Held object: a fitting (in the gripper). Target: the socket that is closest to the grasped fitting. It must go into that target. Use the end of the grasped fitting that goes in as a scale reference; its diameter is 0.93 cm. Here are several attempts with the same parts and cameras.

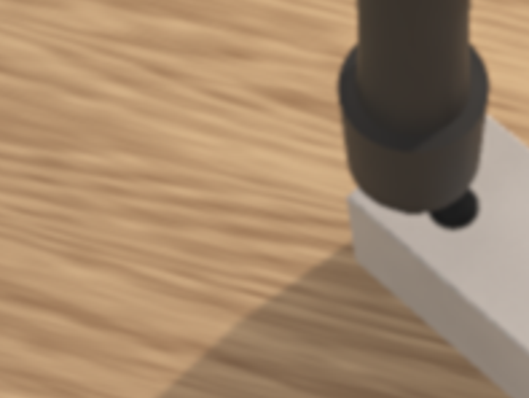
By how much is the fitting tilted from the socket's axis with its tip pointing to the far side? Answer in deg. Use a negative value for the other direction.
0
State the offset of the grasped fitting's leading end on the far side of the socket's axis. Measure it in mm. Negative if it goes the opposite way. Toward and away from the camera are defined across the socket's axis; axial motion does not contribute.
-3.6
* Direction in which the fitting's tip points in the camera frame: [0.00, 0.32, 0.95]

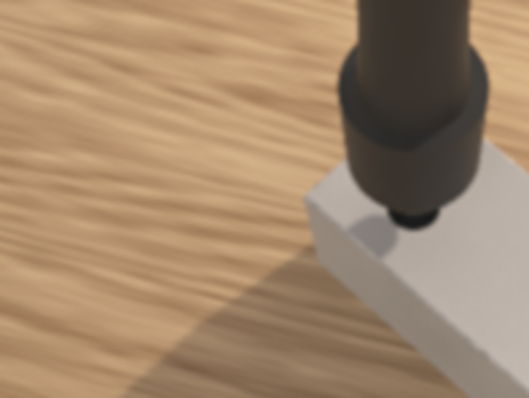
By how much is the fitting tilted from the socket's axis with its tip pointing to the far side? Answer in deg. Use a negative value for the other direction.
0
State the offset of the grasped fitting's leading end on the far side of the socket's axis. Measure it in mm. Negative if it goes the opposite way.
0.0
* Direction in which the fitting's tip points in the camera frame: [0.00, 0.32, 0.95]

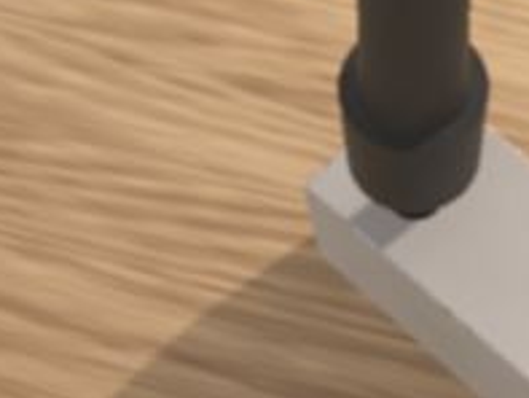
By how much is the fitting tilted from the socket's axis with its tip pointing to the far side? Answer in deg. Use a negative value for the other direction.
0
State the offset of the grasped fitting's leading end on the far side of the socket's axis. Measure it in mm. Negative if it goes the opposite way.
-0.4
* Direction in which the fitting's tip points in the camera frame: [0.00, 0.32, 0.95]

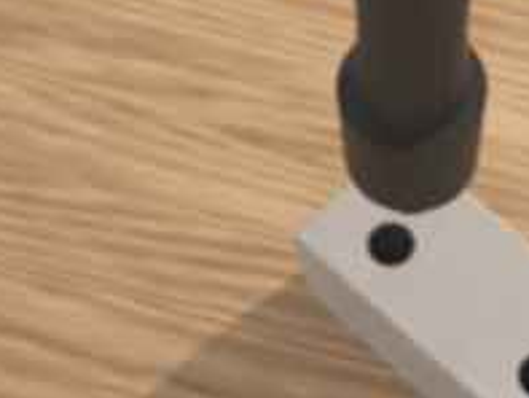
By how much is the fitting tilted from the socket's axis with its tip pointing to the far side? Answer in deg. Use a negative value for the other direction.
0
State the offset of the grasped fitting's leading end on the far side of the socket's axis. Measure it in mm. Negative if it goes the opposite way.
-2.2
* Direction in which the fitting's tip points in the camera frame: [-0.01, 0.32, 0.95]

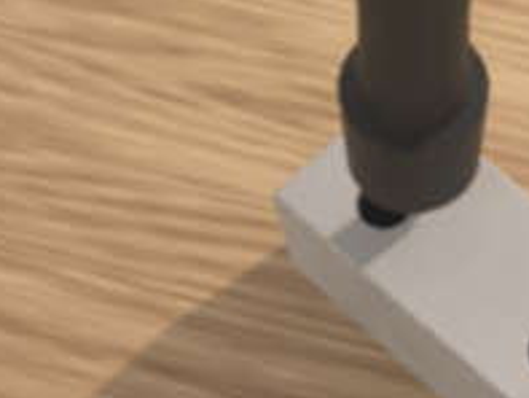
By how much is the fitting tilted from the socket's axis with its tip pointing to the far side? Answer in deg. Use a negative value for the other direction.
1
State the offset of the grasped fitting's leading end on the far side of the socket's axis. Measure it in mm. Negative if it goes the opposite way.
0.6
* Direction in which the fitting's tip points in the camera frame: [0.00, 0.32, 0.95]

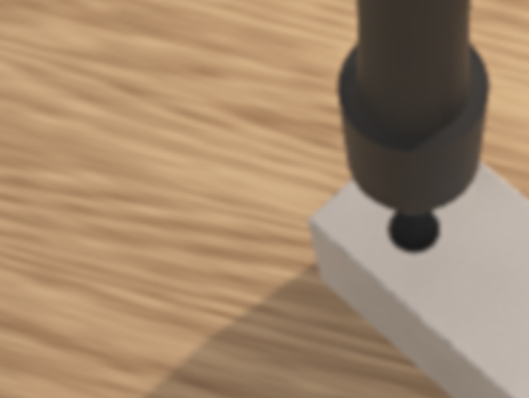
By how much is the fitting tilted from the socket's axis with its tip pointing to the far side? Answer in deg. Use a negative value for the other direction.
0
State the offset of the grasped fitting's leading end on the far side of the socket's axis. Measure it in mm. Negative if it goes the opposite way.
1.6
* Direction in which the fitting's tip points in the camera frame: [0.00, 0.32, 0.95]

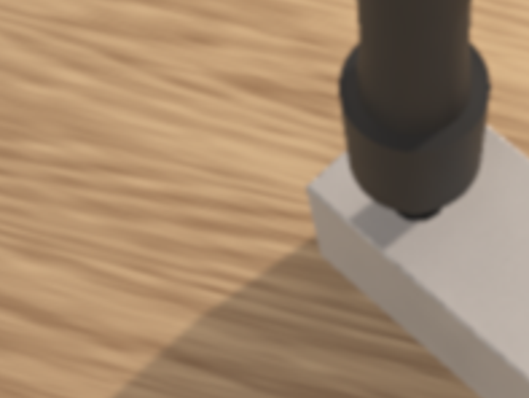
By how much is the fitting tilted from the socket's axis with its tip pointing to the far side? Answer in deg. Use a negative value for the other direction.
0
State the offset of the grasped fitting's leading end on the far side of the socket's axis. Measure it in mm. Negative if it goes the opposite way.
-0.1
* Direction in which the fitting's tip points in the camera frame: [0.00, 0.32, 0.95]

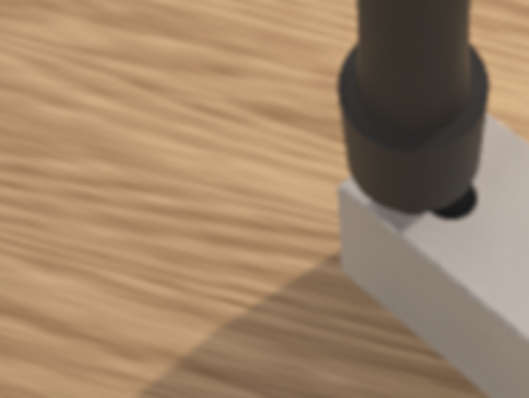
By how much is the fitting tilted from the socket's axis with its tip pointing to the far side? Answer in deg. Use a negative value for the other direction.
8
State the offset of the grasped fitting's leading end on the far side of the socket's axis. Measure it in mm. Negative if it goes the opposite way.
-0.9
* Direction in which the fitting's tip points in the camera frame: [0.00, 0.32, 0.95]
